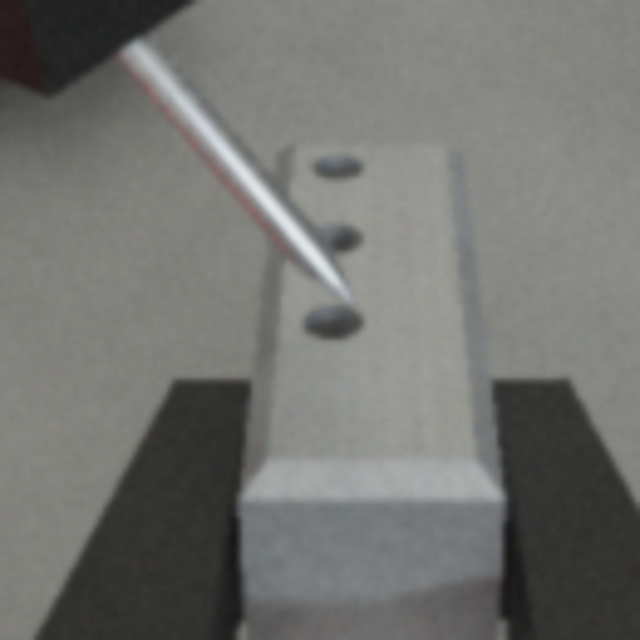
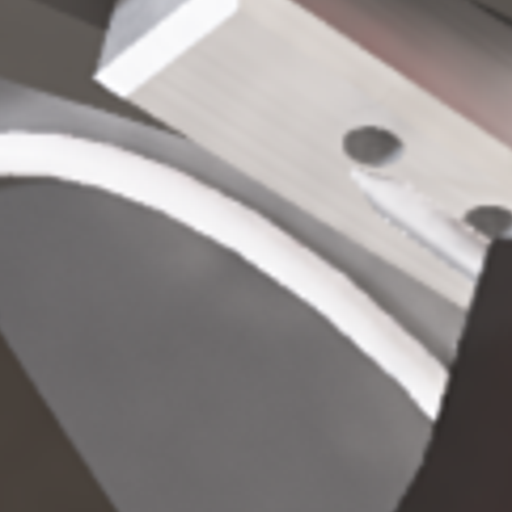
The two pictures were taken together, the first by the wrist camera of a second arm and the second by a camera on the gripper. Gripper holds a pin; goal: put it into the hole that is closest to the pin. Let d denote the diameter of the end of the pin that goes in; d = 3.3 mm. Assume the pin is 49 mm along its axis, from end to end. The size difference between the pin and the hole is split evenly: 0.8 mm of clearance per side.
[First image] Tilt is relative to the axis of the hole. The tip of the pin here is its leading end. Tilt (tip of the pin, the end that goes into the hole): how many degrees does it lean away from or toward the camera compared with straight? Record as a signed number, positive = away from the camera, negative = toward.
-27°
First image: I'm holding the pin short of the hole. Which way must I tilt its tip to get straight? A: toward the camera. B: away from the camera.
B
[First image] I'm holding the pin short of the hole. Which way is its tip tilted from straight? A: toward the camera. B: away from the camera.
A
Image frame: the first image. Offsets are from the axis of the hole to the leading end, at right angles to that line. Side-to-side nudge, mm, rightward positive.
-1.7 mm
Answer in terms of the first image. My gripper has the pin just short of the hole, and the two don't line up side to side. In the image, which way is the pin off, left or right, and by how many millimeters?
Right, 1.7 mm
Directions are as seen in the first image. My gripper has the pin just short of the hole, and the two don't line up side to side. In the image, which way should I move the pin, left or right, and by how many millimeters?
Left, 1.7 mm
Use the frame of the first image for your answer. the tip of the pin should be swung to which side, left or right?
left
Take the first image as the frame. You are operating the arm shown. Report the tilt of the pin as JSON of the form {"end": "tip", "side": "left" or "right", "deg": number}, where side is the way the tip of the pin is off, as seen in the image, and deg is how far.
{"end": "tip", "side": "right", "deg": 40}
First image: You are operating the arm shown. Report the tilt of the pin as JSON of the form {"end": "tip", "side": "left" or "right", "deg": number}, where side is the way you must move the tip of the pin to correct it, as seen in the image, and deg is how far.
{"end": "tip", "side": "left", "deg": 40}
